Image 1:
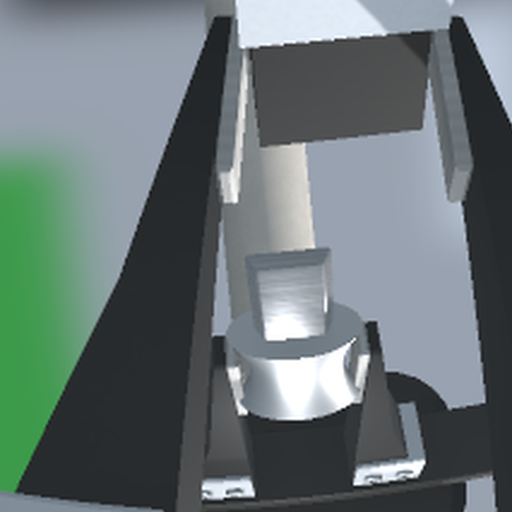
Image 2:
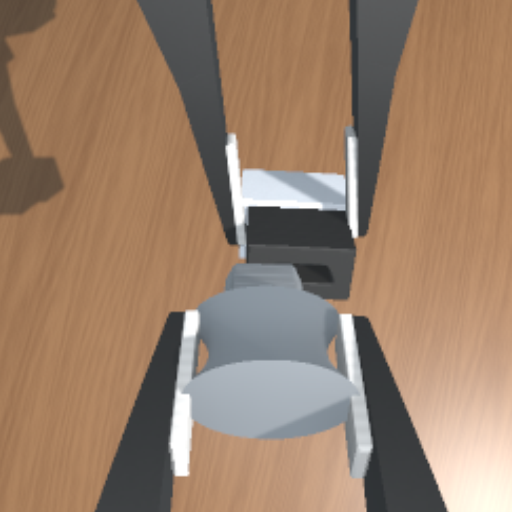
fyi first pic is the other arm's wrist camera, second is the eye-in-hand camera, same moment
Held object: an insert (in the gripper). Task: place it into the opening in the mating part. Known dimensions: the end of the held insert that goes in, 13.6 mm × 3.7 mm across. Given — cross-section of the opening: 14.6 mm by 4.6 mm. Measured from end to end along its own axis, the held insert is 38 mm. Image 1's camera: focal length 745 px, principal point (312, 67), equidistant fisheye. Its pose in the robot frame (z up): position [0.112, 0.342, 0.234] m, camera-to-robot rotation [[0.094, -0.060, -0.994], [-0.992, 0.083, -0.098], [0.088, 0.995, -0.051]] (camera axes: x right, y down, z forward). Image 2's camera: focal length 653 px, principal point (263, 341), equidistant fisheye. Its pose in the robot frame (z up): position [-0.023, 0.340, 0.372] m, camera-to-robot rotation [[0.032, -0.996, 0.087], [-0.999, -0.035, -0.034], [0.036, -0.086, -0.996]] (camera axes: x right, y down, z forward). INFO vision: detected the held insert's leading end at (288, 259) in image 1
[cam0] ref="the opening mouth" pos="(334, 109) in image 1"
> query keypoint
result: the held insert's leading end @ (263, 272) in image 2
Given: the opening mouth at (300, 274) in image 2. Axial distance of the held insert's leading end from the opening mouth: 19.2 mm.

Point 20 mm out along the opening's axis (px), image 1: (333, 198)
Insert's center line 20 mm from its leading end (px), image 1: (294, 336)
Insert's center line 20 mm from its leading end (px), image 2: (266, 329)
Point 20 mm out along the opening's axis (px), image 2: (306, 329)
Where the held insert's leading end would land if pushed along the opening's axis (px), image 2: (262, 223)
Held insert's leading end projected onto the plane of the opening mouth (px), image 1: (283, 175)

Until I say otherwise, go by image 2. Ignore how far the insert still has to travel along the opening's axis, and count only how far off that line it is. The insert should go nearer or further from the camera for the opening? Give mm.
Further, 12.9 mm.

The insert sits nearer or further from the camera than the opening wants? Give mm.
Nearer, 12.9 mm.

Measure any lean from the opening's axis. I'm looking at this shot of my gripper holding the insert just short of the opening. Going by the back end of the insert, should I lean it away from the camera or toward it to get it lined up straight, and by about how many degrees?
Away from the camera, 6°

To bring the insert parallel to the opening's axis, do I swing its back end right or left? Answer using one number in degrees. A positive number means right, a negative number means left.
-1
